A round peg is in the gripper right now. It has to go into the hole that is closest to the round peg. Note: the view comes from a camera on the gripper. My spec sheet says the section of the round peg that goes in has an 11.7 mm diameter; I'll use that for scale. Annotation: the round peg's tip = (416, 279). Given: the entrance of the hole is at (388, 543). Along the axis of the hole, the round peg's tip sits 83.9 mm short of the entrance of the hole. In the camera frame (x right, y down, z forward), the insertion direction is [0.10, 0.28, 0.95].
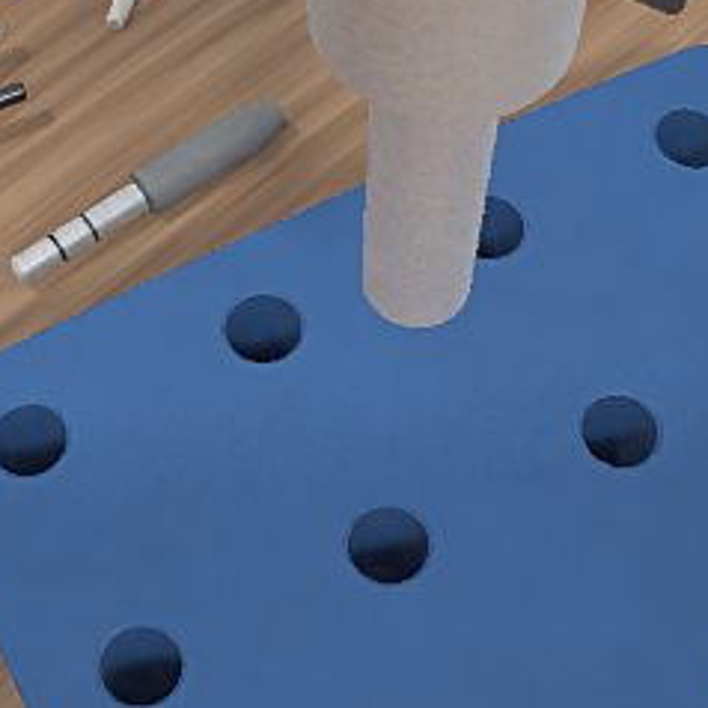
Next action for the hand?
It's lined up and straight, so guide it straight in.
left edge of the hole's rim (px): (347, 538)
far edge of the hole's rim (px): (392, 505)
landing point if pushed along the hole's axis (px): (388, 543)
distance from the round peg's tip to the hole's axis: 0.1 mm
